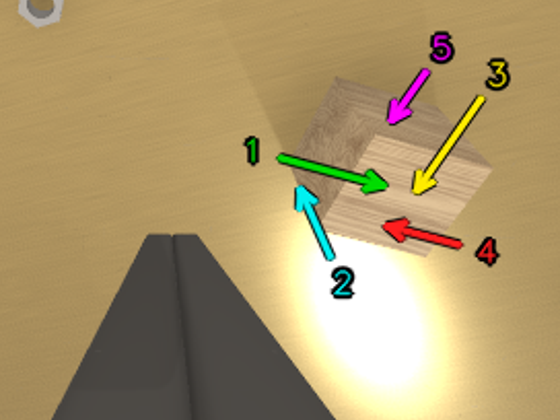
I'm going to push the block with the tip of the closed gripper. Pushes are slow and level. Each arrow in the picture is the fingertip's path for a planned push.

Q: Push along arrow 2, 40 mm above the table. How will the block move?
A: It slides, and turns clockwise by about 25° (seen from above).

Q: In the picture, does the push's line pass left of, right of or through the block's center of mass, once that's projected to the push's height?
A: Left of it

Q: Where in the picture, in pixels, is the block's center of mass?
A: (379, 165)

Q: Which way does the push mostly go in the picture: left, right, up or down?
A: up
